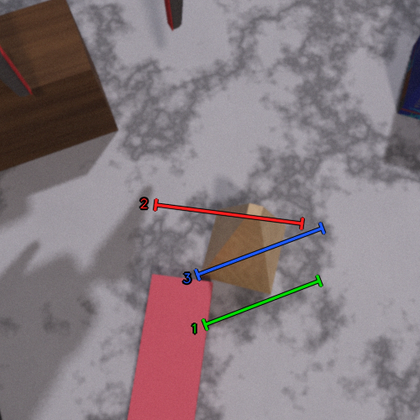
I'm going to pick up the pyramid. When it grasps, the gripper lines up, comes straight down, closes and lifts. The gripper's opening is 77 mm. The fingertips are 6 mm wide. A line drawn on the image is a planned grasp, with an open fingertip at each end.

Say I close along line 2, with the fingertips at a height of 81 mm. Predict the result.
It's held firmly, and lifts cleanly.
